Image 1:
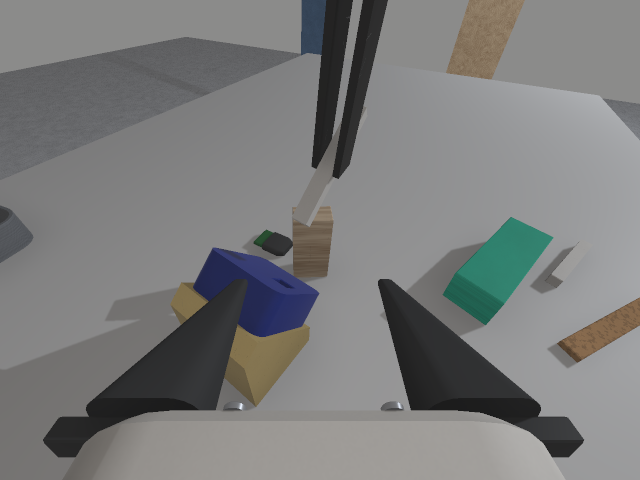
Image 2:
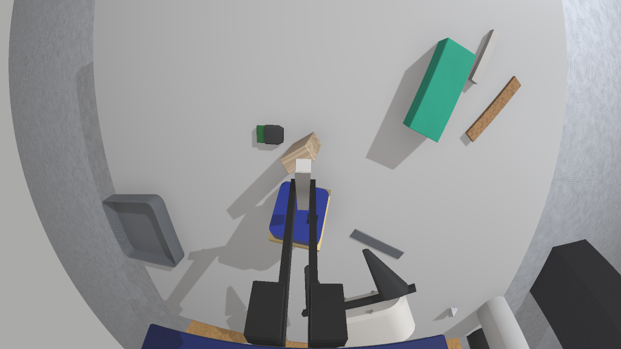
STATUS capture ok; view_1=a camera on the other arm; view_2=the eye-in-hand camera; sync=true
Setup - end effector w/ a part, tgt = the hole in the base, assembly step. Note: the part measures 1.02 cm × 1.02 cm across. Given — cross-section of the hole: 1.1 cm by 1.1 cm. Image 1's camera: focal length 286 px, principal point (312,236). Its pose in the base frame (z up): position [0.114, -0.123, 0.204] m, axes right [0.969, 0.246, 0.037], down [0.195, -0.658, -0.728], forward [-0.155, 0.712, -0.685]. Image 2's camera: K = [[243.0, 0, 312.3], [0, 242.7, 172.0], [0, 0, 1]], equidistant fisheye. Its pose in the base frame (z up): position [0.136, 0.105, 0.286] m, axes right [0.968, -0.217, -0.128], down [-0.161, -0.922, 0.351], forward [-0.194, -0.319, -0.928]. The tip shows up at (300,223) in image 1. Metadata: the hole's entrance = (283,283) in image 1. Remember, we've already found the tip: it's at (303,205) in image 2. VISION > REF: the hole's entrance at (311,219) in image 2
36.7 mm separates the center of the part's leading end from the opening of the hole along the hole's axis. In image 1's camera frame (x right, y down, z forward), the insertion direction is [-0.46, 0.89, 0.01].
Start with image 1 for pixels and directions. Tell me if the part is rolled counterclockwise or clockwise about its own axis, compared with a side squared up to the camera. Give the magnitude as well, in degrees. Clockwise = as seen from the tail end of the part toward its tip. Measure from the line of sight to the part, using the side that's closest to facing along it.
Unclear from this view: probably between 23.0° clockwise and 5.0° counterclockwise. A closer look or another angle would help.
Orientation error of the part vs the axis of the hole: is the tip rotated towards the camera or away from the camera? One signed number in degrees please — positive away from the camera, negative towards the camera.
0.0
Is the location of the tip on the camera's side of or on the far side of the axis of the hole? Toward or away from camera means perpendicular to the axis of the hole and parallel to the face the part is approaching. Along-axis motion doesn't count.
Far side
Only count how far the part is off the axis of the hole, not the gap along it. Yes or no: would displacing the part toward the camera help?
Yes
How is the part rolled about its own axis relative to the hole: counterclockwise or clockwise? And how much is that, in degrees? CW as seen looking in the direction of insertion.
10.7° counterclockwise
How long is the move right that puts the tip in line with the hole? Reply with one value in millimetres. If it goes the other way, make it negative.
+7.9
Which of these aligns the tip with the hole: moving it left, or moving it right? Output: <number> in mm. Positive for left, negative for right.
-7.9
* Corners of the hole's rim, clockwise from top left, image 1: (272,278), (281,279), (294,287), (286,287)
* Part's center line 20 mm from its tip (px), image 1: (315,194)
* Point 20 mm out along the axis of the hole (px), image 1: (299,253)
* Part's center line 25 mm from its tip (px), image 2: (303,195)
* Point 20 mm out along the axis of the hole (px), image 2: (312,213)
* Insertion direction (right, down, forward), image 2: [-0.03, 0.44, 0.90]
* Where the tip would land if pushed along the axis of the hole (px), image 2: (303,215)
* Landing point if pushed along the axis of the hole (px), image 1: (273,275)
